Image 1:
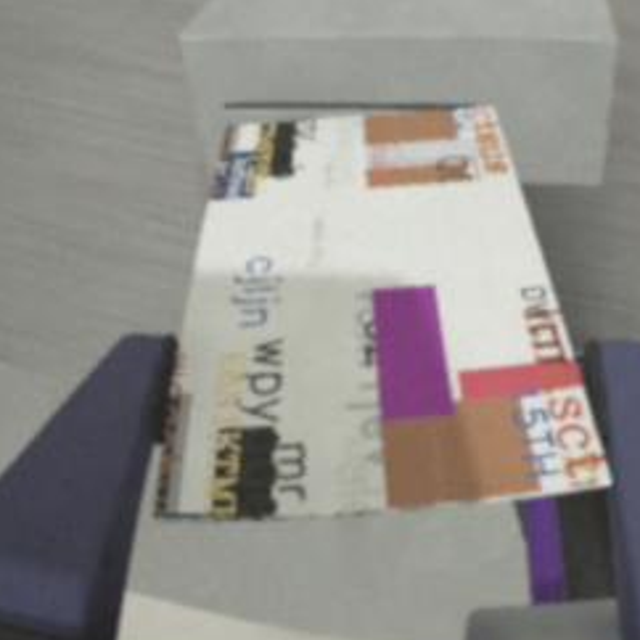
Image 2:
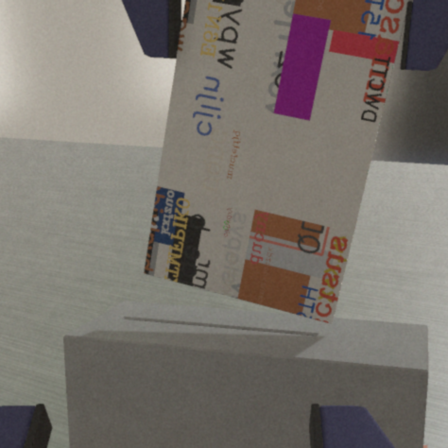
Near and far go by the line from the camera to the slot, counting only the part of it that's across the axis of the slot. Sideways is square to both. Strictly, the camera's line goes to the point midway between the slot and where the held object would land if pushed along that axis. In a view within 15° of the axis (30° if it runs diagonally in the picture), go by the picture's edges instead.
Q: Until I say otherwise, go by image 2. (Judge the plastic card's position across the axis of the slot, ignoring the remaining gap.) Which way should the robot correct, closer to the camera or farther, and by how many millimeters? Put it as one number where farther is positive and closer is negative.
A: -0.9 mm
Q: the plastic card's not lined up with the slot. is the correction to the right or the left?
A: to the left
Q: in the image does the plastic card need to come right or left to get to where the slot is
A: left
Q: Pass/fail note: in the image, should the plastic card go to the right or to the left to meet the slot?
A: To the left
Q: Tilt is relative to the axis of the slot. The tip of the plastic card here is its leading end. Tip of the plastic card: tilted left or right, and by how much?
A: Left by 10°
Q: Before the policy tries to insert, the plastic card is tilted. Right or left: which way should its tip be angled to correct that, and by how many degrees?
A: Right, 10 degrees
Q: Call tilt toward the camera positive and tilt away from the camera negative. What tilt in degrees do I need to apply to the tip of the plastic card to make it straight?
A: +3°
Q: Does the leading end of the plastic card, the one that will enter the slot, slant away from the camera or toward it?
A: away
